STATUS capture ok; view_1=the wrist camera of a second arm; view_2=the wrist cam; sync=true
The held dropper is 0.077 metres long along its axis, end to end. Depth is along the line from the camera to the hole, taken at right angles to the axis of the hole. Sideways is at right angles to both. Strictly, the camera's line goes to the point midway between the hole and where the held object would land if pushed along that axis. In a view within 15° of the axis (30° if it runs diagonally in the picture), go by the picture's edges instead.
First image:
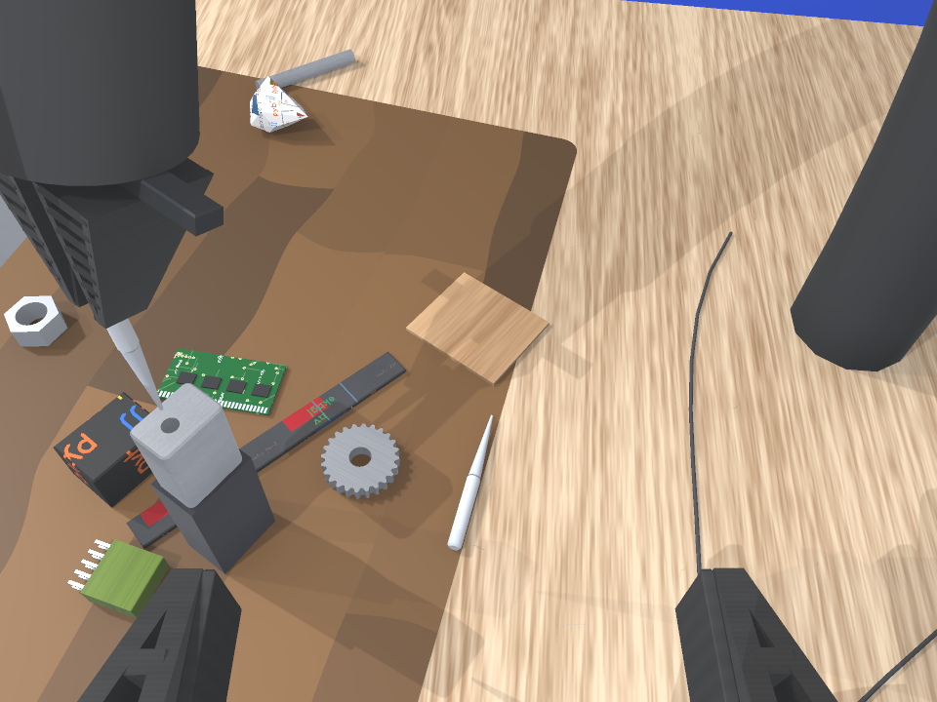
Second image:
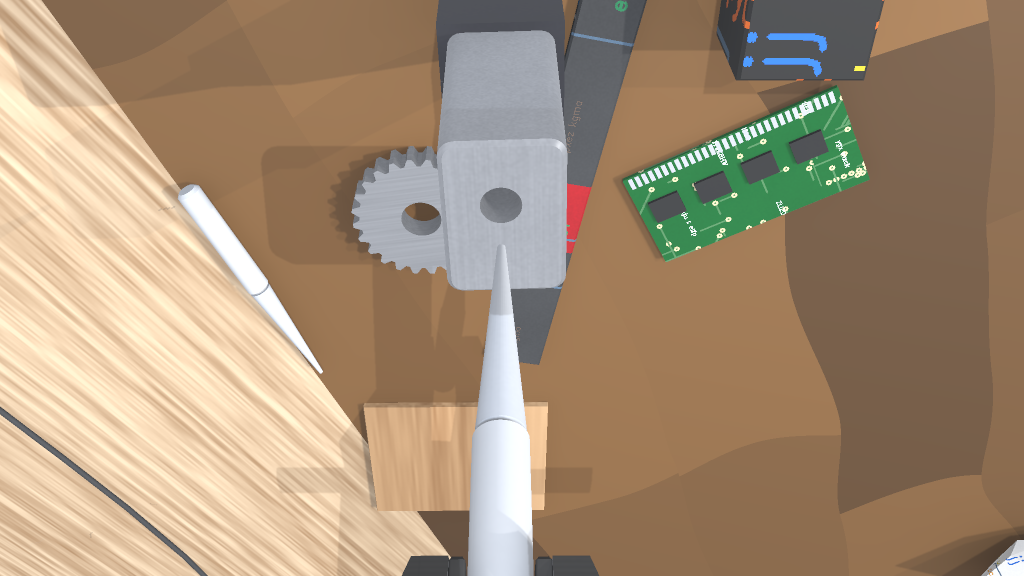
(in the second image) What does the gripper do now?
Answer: It's lined up and straight, so slide it straight in.
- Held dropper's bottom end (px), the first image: (161, 408)
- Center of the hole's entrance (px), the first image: (170, 425)
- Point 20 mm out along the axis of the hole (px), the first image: (154, 395)
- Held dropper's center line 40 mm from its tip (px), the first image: (126, 341)
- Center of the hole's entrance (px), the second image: (501, 205)
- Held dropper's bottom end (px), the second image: (501, 247)
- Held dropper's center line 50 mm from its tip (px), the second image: (500, 513)
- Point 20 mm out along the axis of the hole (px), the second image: (501, 282)
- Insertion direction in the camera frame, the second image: [-0.01, -0.63, 0.78]
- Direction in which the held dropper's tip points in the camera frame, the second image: [-0.01, -0.62, 0.78]
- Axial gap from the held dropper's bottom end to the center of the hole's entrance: 1.15 cm
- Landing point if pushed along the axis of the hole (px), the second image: (501, 205)
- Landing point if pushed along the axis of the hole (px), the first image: (170, 425)
